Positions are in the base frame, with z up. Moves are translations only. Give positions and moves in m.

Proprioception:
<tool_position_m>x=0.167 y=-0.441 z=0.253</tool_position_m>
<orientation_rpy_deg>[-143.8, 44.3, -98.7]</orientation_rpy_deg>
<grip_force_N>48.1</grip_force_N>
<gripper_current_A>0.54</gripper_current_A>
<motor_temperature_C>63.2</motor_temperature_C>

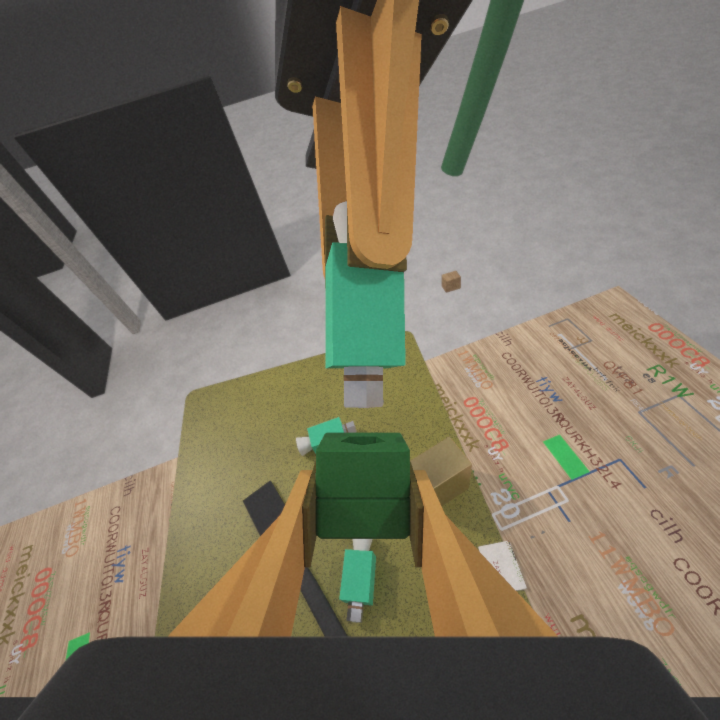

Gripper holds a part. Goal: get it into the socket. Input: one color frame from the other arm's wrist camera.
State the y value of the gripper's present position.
-0.441 m
